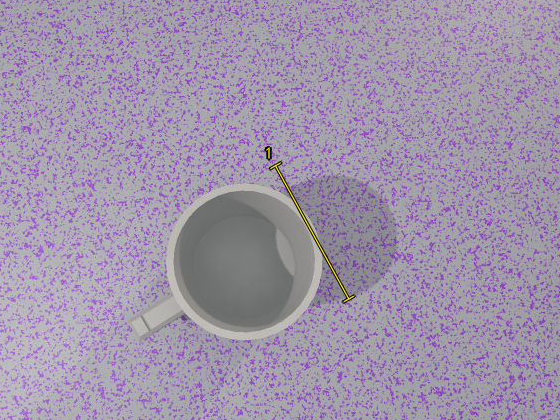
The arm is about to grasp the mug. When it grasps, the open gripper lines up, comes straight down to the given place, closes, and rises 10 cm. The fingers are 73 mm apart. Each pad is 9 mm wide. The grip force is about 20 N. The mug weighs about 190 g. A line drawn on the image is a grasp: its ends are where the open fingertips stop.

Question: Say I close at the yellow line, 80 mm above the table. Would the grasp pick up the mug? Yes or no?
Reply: No
